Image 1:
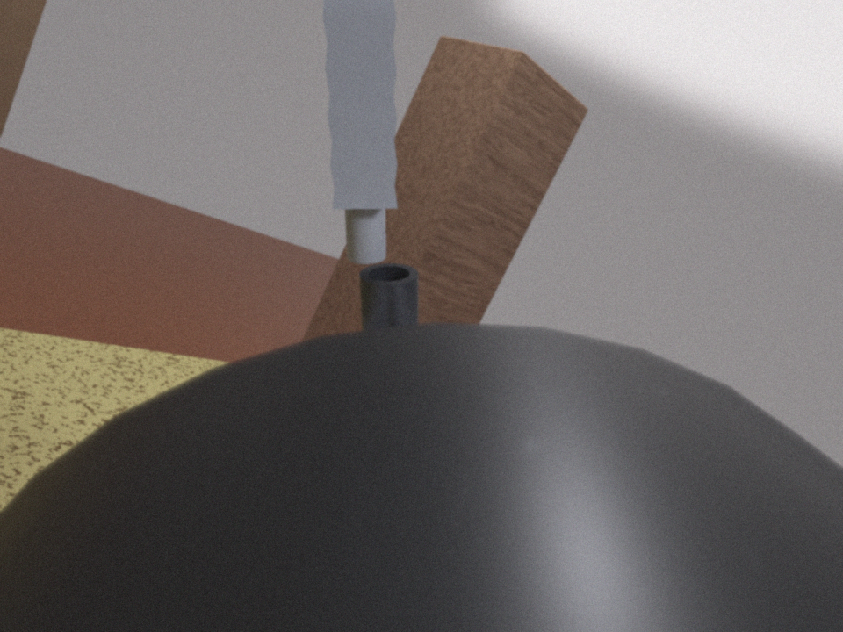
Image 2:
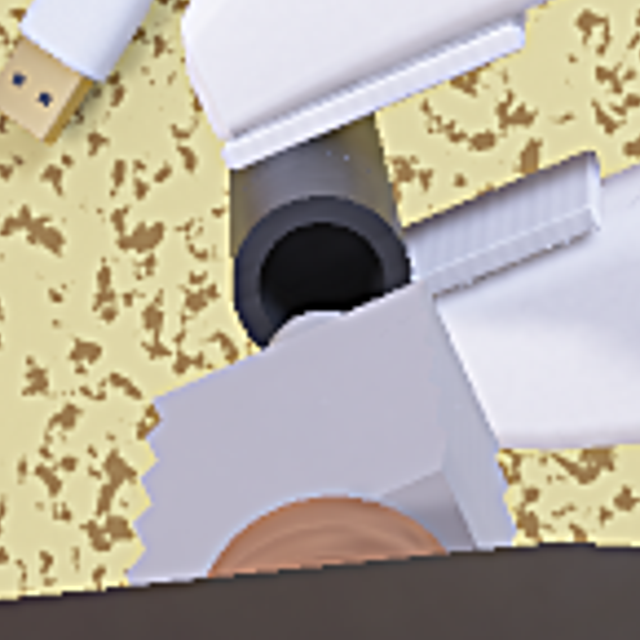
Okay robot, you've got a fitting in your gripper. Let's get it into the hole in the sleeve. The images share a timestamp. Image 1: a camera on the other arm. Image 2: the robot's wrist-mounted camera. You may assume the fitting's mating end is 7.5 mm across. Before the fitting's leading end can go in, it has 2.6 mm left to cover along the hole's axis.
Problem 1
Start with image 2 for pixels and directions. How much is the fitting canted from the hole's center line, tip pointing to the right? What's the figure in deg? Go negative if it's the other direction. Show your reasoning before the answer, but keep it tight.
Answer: Tip at (325, 367)
30 mm back along its center line: (330, 526)
If it were straight, that would be at (344, 525)
The difference has a component of 13.3 px to the left
At about 18.97 px/mm, that's 13.3 / 18.97 = 0.7 mm
Its rear end leans asin(0.7 / 30) = 1° that way, so its tip points to the right
Final answer: 1
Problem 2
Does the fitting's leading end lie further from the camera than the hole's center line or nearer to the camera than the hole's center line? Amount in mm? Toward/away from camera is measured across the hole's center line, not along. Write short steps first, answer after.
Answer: Image 2: tip at (325, 367), hole at (322, 285)
Image 1: tip at (366, 258), hole at (388, 273)
Let g be the gap along the axis, d the offset away from image 2's camera, and s the offset to the right in image 2
s ≈ -0.5 mm
In image 2 it looks 5.0 mm out along the axis: 0.25 g + 0.97 d = 5.0
In image 1 it looks 3.0 mm out along the axis: 0.93 g + 0.1 d - 0.35 s = 3.0
Solving: g = 2.6 mm, d = 4.5 mm
Final answer: Further, 4.5 mm
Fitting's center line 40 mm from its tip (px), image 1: (359, 27)
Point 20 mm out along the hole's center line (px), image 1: (386, 168)
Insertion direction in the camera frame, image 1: [0.00, 0.91, 0.42]
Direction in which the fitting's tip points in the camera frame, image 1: [-0.01, 0.91, 0.40]
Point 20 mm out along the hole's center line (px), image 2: (333, 375)
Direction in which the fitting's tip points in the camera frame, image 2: [-0.07, -0.34, 0.94]
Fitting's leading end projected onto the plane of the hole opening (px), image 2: (323, 356)
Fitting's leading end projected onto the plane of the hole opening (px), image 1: (367, 270)
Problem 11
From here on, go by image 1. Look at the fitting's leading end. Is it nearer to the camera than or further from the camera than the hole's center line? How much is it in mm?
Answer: Further, 1.7 mm
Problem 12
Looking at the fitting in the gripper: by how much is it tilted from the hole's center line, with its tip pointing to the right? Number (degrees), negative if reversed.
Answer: 0
